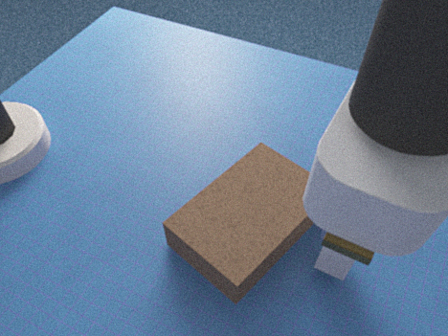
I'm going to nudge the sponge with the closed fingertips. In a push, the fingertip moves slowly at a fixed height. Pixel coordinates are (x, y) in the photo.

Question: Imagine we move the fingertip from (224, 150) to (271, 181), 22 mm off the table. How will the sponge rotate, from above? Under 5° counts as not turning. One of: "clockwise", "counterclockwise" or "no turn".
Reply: clockwise
